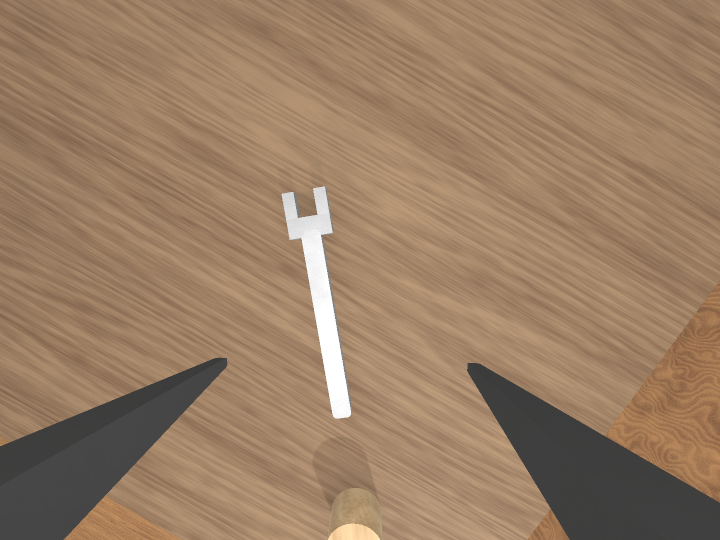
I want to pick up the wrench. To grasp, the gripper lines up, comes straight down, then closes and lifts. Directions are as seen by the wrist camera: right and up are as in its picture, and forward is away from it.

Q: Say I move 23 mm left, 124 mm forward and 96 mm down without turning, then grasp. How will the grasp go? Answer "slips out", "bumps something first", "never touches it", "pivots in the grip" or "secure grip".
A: never touches it
